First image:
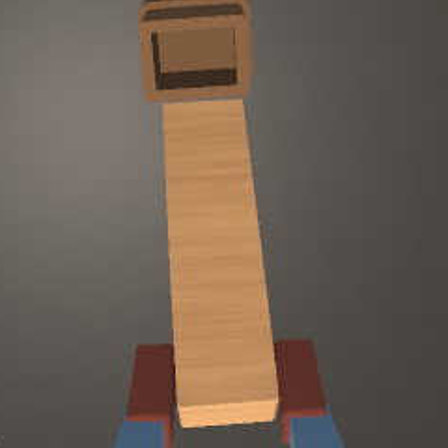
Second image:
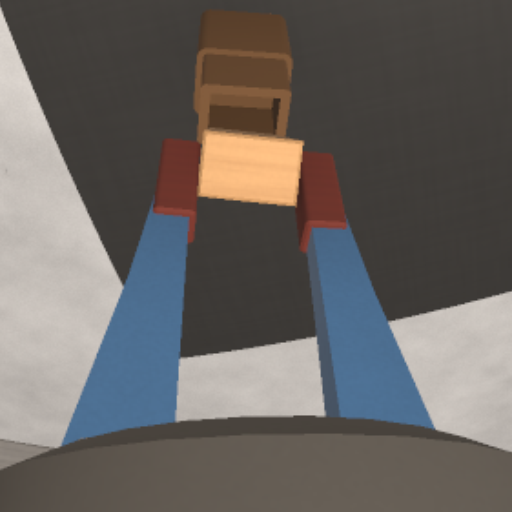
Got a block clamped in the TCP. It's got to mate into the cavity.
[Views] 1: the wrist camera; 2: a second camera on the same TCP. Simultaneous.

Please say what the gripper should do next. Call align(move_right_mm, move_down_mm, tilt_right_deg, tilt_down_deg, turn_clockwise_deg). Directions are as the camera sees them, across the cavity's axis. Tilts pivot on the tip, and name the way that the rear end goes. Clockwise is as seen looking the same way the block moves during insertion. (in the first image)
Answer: align(-2.3, -6.5, -4, -32, -2)
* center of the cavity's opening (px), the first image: (194, 58)
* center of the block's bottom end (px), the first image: (202, 116)
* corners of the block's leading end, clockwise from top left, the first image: (165, 103), (239, 98), (238, 128), (168, 133)
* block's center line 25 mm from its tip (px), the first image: (211, 212)
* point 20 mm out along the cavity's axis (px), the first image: (192, 78)
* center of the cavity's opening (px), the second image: (243, 117)
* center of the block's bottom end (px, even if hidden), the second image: (240, 152)
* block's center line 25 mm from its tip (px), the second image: (242, 156)
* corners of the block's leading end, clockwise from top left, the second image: (212, 129), (272, 136), (267, 174), (208, 167)
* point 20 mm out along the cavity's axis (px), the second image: (244, 155)
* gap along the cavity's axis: 28 mm
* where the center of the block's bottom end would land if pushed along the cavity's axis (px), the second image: (239, 98)
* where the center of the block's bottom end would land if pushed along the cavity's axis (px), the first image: (203, 83)

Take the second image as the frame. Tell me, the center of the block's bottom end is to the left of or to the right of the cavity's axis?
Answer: left

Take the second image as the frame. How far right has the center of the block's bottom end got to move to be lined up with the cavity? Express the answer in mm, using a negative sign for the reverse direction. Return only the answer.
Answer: 1

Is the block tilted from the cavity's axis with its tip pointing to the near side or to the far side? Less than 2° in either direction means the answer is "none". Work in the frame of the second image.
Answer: far side

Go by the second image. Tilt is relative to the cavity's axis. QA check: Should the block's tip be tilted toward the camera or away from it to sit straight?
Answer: The tip should be tilted 32° toward the camera.
